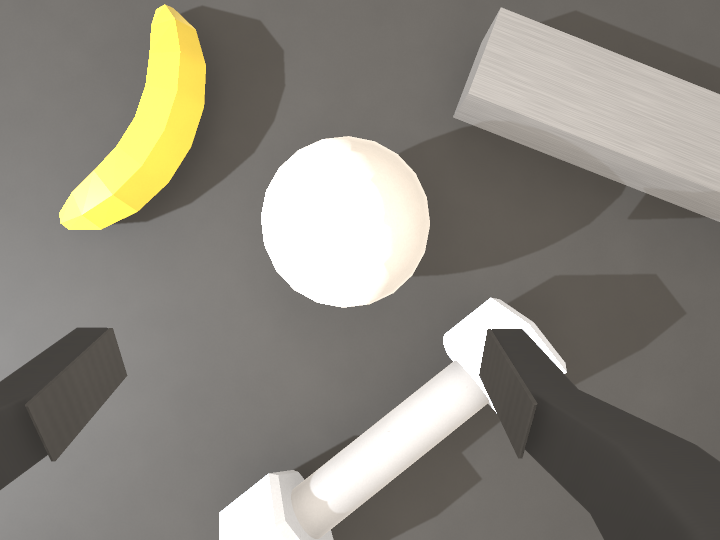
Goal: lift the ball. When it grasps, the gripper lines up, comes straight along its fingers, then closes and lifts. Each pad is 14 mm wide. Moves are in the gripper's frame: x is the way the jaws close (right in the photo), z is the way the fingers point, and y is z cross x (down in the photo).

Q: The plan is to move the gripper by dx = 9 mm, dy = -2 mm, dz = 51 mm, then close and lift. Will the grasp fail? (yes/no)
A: yes
